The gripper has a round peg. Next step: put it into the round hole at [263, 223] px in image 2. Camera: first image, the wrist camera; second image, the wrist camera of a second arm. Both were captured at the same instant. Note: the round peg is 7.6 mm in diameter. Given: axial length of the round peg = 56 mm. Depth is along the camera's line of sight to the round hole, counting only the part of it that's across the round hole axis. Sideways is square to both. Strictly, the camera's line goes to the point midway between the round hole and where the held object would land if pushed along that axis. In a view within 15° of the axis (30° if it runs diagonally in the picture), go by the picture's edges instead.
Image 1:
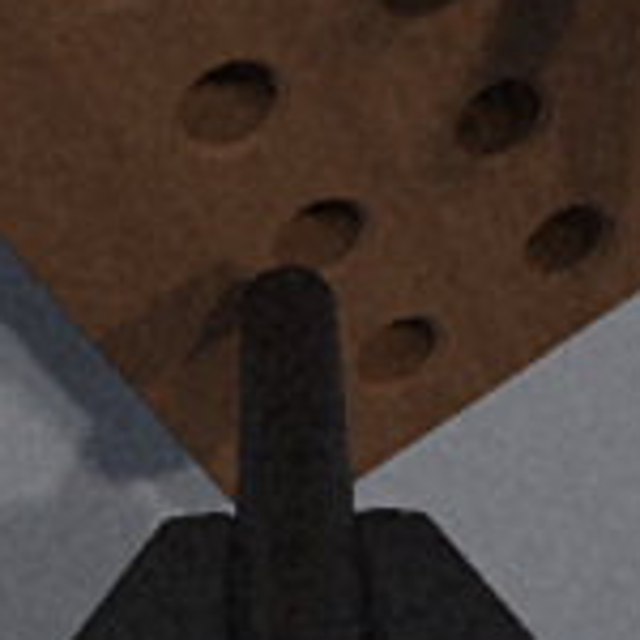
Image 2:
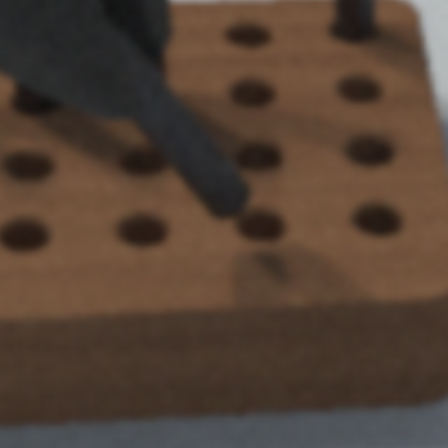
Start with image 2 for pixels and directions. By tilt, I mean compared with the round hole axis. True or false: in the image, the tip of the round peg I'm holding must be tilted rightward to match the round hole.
False
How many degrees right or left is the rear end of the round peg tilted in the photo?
27° left.
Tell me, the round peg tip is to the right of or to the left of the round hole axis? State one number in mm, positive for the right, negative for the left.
-4.6
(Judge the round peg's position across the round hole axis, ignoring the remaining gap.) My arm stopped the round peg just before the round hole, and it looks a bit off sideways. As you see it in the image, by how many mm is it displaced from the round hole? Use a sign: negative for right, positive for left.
+4.6 mm
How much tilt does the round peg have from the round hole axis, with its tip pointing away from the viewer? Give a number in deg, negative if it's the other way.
11
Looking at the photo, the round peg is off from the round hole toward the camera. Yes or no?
Yes
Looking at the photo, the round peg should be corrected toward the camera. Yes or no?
No
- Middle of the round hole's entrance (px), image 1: [322, 243]
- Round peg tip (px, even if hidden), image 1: [288, 303]
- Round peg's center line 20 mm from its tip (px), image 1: [292, 431]
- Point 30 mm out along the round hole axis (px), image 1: [488, 513]
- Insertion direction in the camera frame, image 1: [-0.37, -0.49, 0.79]
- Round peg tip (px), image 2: [232, 203]
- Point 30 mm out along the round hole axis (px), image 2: [258, 63]
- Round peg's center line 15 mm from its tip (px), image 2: [185, 145]
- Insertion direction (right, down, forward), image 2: [0.00, 0.82, 0.58]
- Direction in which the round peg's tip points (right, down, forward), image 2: [0.43, 0.60, 0.67]
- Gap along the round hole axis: 7.6 mm
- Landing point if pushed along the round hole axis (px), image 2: [234, 243]
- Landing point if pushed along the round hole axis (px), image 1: [254, 242]
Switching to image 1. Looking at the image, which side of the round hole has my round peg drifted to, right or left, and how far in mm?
Left, 4.9 mm
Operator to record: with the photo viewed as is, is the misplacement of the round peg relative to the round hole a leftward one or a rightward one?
Leftward
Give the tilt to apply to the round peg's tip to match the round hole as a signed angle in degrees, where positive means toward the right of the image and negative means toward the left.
-11°
